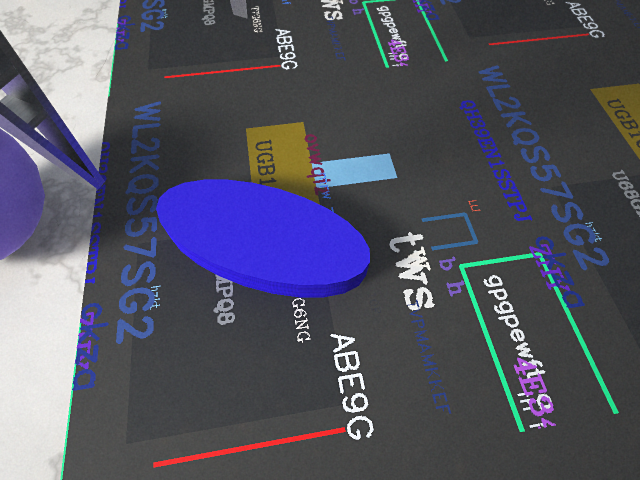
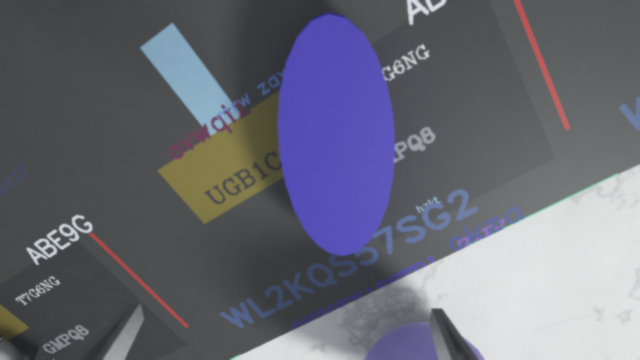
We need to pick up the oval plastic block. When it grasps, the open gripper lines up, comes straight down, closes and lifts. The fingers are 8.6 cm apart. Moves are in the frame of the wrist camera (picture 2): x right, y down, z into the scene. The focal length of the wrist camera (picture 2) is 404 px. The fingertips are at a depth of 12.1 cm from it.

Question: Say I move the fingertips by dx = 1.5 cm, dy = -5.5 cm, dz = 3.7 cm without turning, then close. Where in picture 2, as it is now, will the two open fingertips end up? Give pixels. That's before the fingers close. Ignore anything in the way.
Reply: (221, 140) and (442, 143)

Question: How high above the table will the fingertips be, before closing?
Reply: 0.6 cm

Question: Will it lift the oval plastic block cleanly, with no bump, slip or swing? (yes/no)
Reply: yes

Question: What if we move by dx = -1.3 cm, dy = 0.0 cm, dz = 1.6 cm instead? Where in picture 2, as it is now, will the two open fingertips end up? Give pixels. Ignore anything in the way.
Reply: (126, 295) and (379, 299)

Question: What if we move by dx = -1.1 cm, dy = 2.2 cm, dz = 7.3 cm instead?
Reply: (186, 306) and (365, 309)

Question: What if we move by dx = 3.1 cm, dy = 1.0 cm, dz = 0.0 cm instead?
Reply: (244, 344) and (532, 349)

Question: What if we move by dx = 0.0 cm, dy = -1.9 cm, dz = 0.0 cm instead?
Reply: (142, 248) and (430, 253)

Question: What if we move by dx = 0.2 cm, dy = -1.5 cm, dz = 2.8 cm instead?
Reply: (181, 247) and (415, 250)
